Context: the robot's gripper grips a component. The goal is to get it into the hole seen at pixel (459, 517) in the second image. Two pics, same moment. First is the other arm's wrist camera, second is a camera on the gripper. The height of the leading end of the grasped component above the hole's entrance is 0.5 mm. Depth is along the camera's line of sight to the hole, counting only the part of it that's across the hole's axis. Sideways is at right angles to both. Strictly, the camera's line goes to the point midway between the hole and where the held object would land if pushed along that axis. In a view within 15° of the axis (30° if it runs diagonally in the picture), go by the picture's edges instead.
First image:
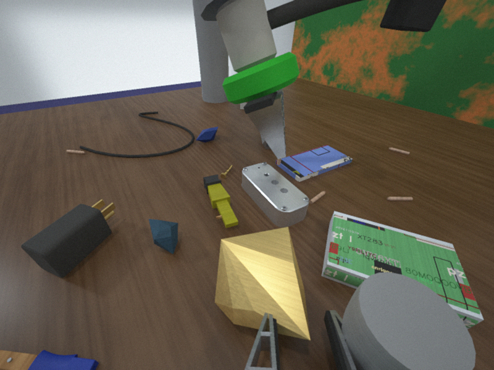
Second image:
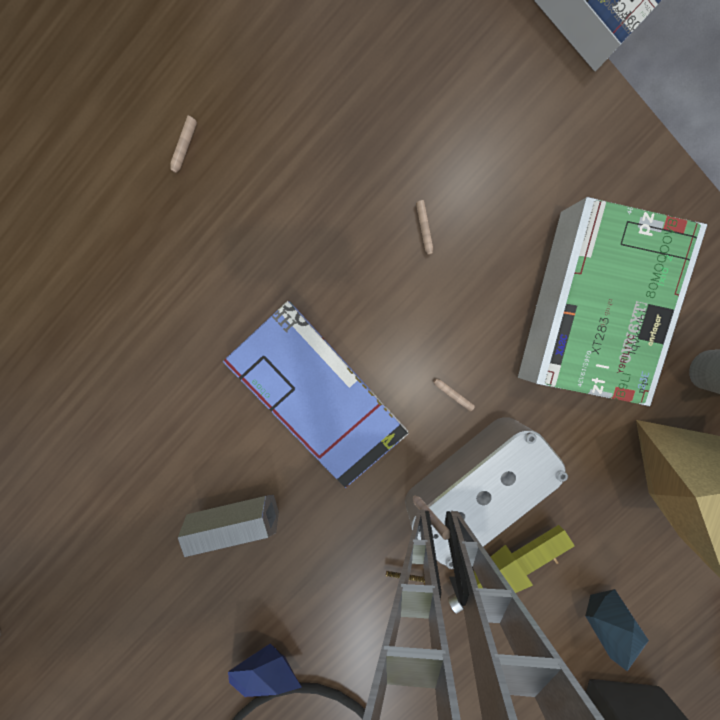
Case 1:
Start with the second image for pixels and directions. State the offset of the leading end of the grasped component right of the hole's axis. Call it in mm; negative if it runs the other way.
-17.1
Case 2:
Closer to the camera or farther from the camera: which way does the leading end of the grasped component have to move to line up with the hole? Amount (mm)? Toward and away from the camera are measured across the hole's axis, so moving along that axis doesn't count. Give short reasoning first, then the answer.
The second image: tip at (414, 497), hole at (459, 517)
The first image: tip at (278, 164), hole at (266, 174)
Let g be the gap along the axis, d the offset away from the second image's camera, and s the offset to the right in the second image
s ≈ -17.1 mm
In the second image it looks -15.8 mm out along the axis: 0.65 g + 0.76 d + 0.06 s = -15.8
In the first image it looks 13.4 mm out along the axis: 0.83 g - 0.2 d - 0.53 s = 13.4
Solving: g = 0.4 mm, d = -19.8 mm
Answer: farther, 19.8 mm
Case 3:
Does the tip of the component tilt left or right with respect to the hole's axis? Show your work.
Tip at (414, 497)
20 mm back along its center line: (437, 523)
If it were straight, that would be at (424, 526)
The difference has a component of 12.6 px right
At about 2.28 px/mm, that's 12.6 / 2.28 = 5.5 mm
Its tail end leans asin(5.5 / 20) = 16° that way, so its tip points left
Answer: left
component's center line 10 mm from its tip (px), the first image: (279, 158)
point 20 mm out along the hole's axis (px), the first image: (268, 159)
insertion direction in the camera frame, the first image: [-0.02, 0.79, 0.61]
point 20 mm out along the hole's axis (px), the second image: (476, 548)
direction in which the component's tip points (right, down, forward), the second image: [-0.31, -0.08, 0.95]
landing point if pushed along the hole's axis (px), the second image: (414, 497)
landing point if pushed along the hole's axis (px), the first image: (278, 164)
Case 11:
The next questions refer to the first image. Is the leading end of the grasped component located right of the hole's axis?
yes
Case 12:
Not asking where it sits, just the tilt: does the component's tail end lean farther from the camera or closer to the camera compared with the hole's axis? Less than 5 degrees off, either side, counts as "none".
closer
